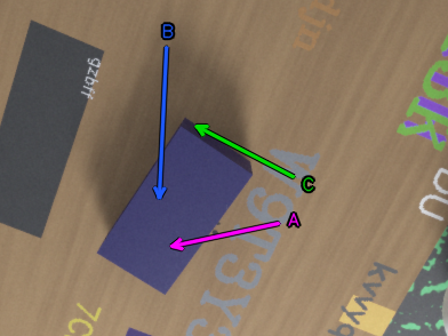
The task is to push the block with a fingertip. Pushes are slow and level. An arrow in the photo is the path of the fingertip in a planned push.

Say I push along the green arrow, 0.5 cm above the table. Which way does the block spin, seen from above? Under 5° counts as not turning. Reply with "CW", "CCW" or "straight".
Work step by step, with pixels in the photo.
The push goes from [293, 176] to [197, 126].
In the photo, it goes mostly left.
The center of mass is at [175, 206]. Projected to the push's height, it's at [176, 201].
The push's line passes above the center of mass.
Pushing left, above the center of mass, turns it counterclockwise.
Answer: CCW
